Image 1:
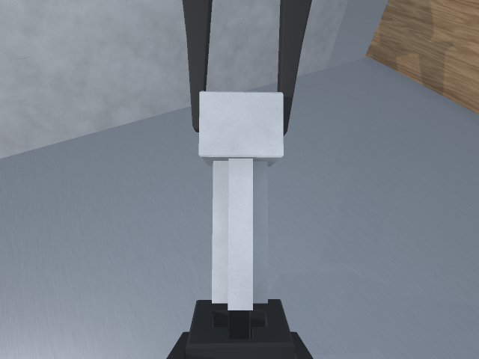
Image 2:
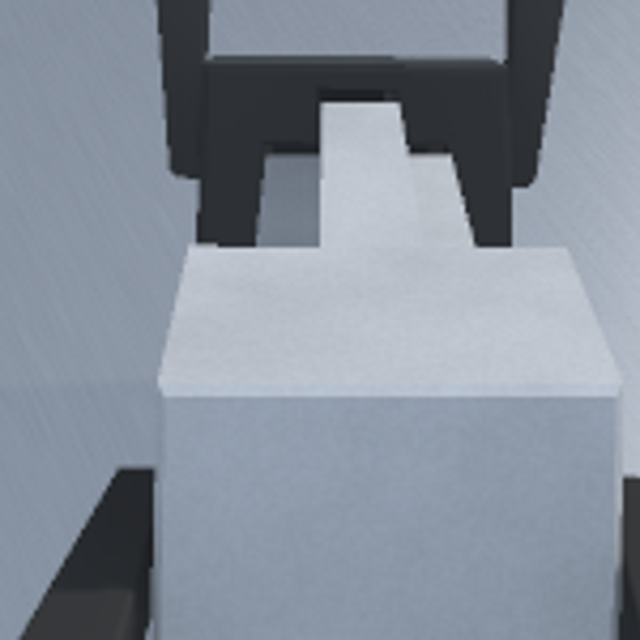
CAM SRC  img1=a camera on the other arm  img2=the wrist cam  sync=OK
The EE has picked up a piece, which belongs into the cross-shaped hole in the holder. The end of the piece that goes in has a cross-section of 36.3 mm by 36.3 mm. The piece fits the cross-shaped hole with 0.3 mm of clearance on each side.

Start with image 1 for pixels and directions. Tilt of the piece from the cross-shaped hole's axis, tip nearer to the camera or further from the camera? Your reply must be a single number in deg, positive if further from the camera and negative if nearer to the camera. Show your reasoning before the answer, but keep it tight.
If it were straight, the piece would be seen about 57° from end-on
It's seen about 69° from end-on
Its back end leans 69 - 57 = 12° further from the camera, so its tip points nearer to the camera
So: -12
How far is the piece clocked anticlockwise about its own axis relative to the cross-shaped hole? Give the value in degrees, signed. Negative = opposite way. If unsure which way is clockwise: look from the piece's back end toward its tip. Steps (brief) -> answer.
Across its tip, its midline runs from [212, 298] to [266, 298]
Matched to the cross-shaped hole, that would run from [212, 298] to [266, 298]
So it's rolled about 0°
So: 0
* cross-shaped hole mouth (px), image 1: [239, 318]
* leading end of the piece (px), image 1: [239, 298]
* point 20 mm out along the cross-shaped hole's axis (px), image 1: [239, 290]
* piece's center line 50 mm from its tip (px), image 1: [239, 223]
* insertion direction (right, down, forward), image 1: [0.00, 0.99, 0.14]
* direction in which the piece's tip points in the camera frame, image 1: [0.00, 1.00, -0.07]
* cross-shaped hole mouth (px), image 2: [355, 187]
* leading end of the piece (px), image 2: [358, 195]
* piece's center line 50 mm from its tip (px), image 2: [365, 303]
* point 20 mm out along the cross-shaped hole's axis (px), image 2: [358, 200]
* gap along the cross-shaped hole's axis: 14.3 mm
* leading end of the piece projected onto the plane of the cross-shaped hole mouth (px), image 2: [355, 186]
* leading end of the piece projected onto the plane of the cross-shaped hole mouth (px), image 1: [239, 318]
